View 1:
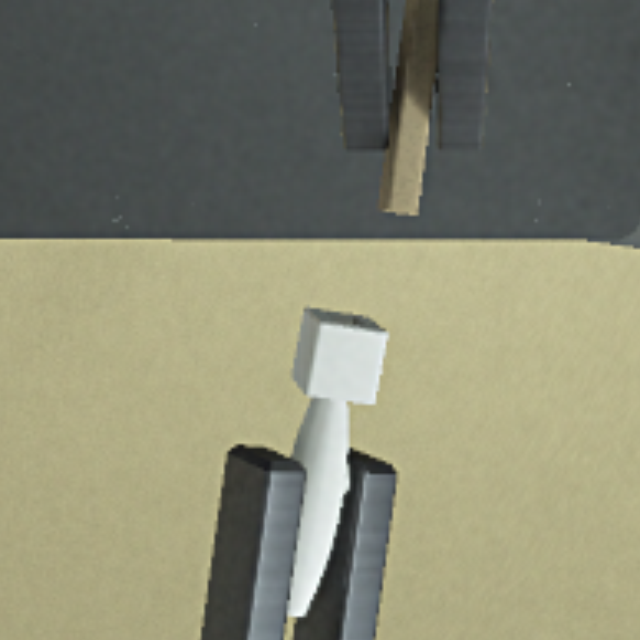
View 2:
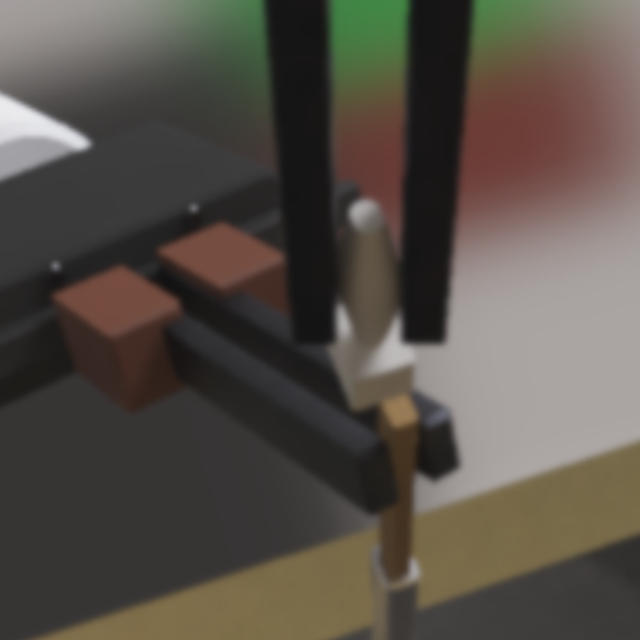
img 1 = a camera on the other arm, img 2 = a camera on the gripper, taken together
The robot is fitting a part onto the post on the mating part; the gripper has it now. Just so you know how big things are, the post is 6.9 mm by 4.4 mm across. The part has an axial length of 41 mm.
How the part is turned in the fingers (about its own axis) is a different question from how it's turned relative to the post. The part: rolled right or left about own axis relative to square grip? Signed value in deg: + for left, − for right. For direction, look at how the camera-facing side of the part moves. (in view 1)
20
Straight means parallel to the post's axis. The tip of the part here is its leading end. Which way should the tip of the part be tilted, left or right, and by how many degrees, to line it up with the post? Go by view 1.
Left, 3 degrees
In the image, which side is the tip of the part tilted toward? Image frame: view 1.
Right
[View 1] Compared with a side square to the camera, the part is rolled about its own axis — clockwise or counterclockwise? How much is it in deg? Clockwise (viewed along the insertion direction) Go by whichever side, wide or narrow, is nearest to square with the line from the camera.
clockwise, 13 deg
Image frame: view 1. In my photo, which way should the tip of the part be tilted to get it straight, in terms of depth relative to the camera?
Away from the camera
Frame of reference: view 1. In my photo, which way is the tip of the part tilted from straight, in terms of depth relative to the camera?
Toward the camera
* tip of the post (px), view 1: [396, 212]
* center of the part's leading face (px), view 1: [345, 318]
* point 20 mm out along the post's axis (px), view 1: [377, 358]
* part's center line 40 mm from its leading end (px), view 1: [291, 604]
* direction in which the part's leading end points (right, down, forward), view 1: [0.19, -0.98, -0.04]
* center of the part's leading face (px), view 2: [370, 367]
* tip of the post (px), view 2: [398, 406]
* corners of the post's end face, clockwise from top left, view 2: [377, 393], [403, 384], [419, 419], [393, 428]
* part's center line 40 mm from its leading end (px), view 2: [367, 219]
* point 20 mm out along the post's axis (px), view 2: [399, 335]
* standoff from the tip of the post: 15.2 mm
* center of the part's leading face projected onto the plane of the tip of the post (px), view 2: [370, 419]
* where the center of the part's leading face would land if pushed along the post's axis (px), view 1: [360, 207]
